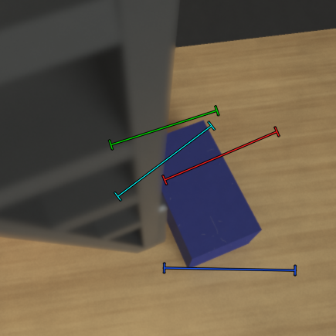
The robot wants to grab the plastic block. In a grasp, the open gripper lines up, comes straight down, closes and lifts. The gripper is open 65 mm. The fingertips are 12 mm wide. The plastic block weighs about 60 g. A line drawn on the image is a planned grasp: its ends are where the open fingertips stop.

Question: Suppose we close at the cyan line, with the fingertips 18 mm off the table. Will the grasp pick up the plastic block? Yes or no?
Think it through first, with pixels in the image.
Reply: Open fingertips: (117, 196) and (211, 125)
Way in: clear.
The fingers overlap it by 12 mm from their tips.
Width at the pads: 37 mm
Once gripped, the pads press on it about 5° from head-on.
Weight: about 60 g
Center of mass: (195, 194), 26 mm horizontally from the middle of where it's gripped
The pads can hold that.
Answer: Yes
